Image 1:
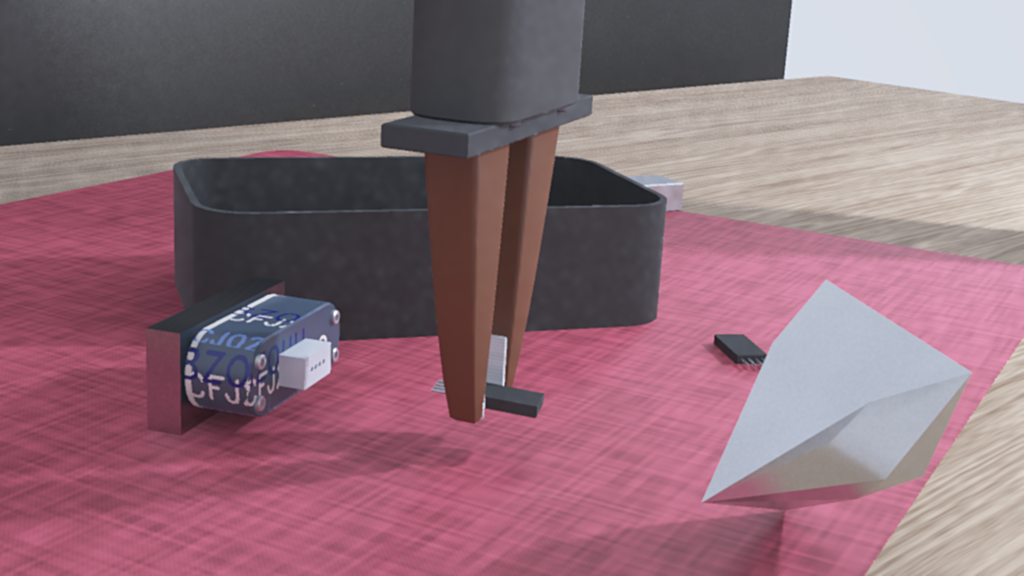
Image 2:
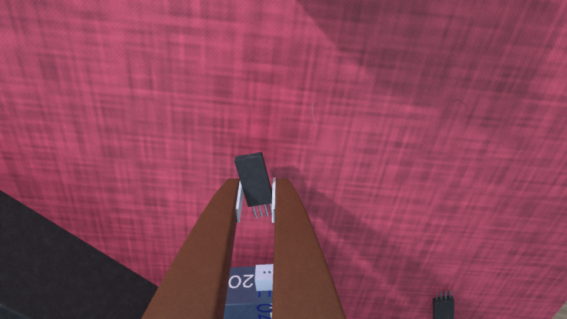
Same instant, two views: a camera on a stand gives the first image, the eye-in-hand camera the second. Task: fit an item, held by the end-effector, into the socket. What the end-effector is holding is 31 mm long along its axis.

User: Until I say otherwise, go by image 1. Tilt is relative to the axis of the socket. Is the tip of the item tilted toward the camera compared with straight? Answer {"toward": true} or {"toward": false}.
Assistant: {"toward": true}
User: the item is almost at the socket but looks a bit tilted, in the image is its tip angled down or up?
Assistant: its tip is angled up.
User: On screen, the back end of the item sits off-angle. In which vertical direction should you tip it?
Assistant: Up
